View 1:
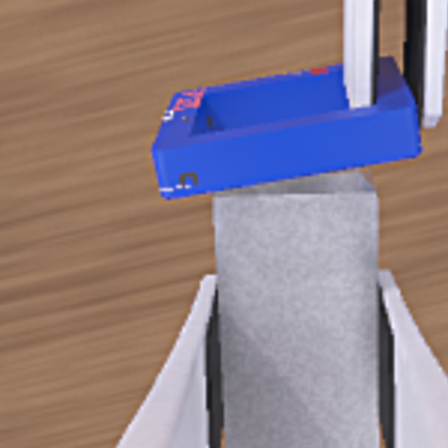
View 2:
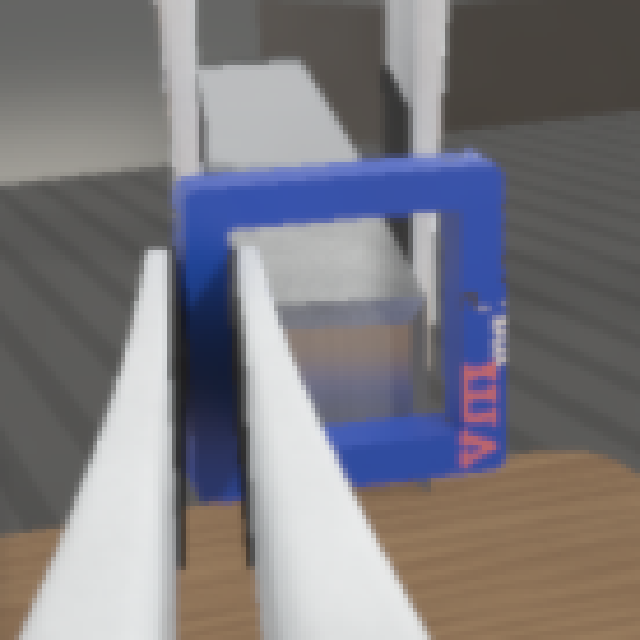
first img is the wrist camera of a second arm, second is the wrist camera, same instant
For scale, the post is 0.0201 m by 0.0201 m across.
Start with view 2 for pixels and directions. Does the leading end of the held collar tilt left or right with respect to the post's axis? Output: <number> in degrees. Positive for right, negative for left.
-7.9

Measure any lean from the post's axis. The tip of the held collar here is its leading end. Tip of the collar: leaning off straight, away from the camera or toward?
Toward

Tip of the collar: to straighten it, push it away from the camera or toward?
Away

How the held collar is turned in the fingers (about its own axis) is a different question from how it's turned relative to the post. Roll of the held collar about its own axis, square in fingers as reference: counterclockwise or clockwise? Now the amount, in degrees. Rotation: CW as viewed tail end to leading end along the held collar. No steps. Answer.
0.0 degrees

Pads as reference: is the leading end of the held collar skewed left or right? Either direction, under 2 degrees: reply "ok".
left

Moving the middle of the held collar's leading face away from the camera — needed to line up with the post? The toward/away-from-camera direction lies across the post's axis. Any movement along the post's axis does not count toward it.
yes

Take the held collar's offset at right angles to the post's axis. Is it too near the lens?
Yes
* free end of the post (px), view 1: (293, 155)
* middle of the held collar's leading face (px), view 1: (291, 144)
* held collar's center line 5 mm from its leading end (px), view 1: (283, 104)
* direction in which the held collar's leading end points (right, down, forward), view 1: [0.17, 0.94, 0.29]
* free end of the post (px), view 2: (328, 408)
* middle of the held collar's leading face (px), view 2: (333, 316)
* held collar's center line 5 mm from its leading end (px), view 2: (347, 332)
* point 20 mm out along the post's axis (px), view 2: (354, 489)
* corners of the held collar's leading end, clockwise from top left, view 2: (170, 176), (481, 149), (485, 447), (185, 482)
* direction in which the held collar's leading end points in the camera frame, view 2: [-0.19, -0.19, 0.96]
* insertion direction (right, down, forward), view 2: [-0.04, -0.20, 0.98]
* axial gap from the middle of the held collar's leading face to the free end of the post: 4.5 mm
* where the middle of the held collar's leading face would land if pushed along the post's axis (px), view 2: (327, 302)
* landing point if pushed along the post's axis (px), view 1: (292, 180)
